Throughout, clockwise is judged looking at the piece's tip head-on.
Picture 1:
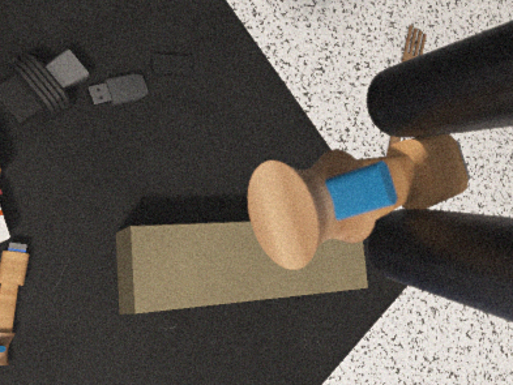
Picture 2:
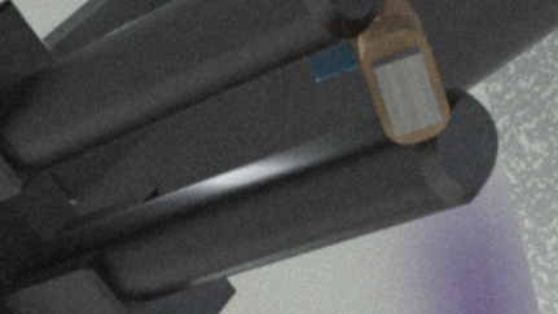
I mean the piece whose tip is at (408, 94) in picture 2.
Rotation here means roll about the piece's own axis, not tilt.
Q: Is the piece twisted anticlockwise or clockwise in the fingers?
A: Clockwise

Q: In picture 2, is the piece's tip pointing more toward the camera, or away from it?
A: Toward
